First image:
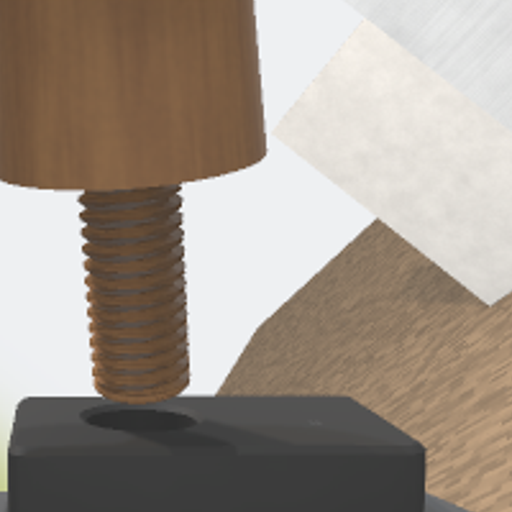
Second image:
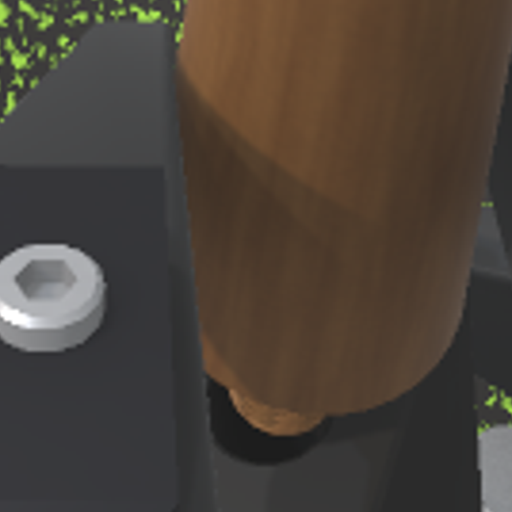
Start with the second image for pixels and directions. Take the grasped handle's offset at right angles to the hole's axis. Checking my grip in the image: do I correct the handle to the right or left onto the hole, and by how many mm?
Left, 1.5 mm
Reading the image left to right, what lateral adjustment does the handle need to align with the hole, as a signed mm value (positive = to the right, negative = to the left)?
-1.5 mm
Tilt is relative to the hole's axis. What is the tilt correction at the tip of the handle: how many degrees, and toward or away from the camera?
11° toward the camera
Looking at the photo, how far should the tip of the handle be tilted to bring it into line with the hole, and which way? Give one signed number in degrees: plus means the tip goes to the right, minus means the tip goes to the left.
9°
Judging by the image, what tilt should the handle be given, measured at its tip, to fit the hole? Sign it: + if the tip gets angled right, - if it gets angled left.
9°
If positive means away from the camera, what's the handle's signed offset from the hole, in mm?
-1.1 mm
